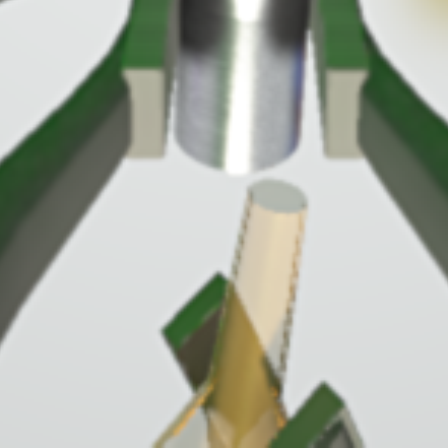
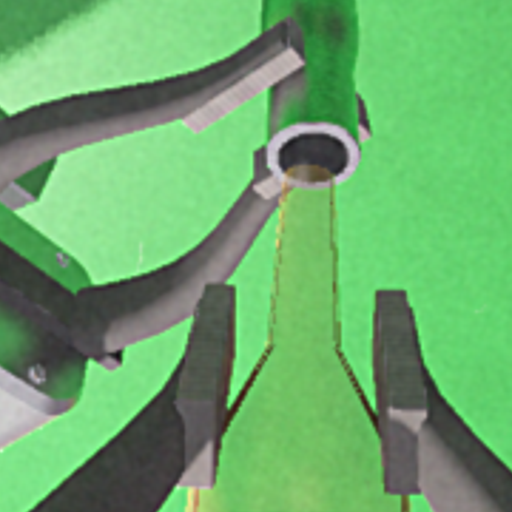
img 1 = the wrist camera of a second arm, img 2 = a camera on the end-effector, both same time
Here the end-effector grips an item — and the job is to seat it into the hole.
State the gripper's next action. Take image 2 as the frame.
Swing the item's tail end 3 degrees right and 9 degrees towards the camera, pivoting on its leading end. Shift the item 9 mm away from the camera. Then slide it straight in.
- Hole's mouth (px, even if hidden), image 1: (236, 132)
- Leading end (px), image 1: (277, 195)
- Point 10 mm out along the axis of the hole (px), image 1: (233, 183)
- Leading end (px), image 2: (308, 179)
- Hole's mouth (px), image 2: (313, 158)
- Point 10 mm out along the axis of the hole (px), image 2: (314, 190)
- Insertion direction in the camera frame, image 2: [-0.02, -0.63, 0.77]
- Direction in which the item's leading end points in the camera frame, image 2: [0.02, -0.75, 0.66]
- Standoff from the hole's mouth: 15 mm
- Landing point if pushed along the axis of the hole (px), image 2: (307, 129)
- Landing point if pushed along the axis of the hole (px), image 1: (283, 119)
